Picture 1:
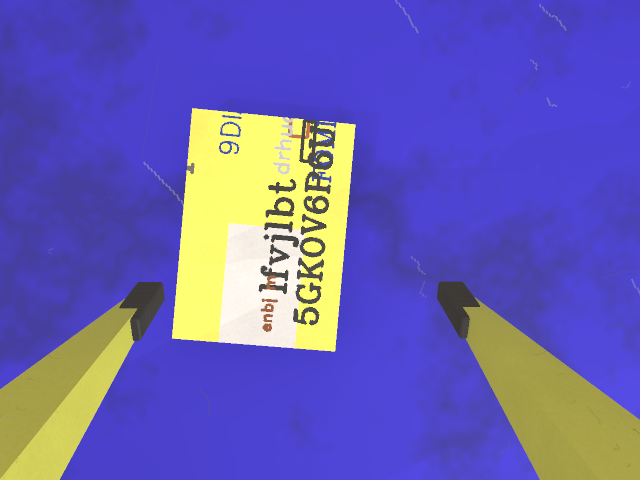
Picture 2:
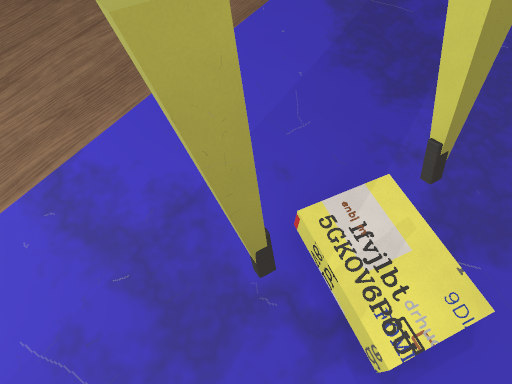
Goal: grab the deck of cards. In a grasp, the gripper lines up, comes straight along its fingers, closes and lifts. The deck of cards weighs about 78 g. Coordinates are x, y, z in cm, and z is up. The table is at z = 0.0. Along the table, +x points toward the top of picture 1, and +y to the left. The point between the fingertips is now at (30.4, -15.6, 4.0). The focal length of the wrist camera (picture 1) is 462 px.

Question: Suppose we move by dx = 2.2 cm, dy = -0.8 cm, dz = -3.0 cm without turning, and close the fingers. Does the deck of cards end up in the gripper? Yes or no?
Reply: No

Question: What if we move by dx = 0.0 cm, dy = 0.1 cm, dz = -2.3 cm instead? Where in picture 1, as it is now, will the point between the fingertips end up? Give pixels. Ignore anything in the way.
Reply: (300, 283)

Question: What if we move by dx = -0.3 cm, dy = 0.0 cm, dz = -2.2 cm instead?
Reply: (301, 292)

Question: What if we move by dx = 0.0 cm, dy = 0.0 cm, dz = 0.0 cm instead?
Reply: (301, 290)
